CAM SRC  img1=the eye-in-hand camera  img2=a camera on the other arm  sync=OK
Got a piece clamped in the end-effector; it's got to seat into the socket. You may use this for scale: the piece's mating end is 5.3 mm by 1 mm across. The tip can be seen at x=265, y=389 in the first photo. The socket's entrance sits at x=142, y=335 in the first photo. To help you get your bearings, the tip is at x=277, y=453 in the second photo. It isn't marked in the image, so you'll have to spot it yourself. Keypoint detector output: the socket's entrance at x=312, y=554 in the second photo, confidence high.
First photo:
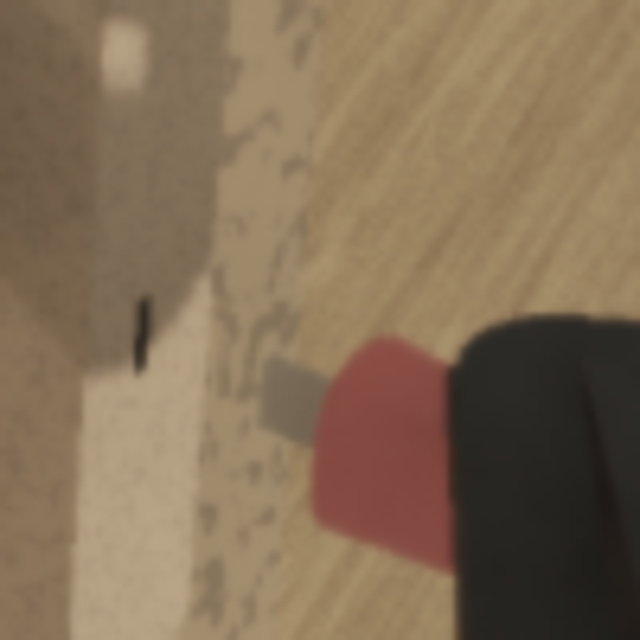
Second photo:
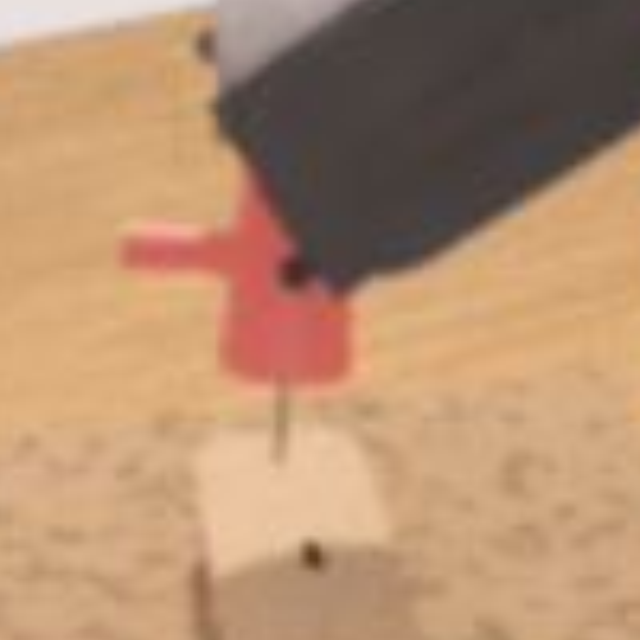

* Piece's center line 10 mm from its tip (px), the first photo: x=376, y=439
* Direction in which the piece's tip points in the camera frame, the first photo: [-0.79, -0.23, 0.57]
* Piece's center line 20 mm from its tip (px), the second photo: x=293, y=230
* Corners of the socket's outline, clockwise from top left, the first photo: x=138, y=301, x=151, y=292, x=147, y=368, x=133, y=377
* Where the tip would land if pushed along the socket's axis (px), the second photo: x=284, y=546
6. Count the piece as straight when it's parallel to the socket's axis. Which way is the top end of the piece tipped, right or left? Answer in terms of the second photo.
It's tipped right.
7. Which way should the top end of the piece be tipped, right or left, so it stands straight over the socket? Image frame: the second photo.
It should be tipped left.
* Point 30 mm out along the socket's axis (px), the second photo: x=288, y=226
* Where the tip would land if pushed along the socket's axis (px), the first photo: x=158, y=352
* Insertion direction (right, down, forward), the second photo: [0.06, 0.85, 0.52]
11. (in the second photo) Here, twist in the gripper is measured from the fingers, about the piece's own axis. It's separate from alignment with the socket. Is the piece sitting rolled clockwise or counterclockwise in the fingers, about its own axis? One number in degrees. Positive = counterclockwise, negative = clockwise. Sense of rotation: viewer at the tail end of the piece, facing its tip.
-2.1
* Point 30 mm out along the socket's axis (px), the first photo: x=516, y=461
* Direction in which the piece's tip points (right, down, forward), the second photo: [-0.08, 0.86, 0.50]
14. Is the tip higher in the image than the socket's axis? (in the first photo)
No
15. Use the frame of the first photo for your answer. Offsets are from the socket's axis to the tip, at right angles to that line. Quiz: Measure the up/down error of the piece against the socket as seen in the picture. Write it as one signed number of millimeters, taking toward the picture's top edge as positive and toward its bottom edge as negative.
-0.8 mm
